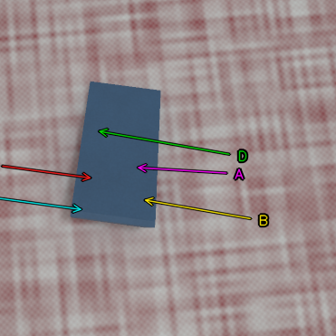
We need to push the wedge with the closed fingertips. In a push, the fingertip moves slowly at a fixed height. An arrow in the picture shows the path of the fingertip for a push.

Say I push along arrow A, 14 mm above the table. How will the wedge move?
It slides along with almost no turn.
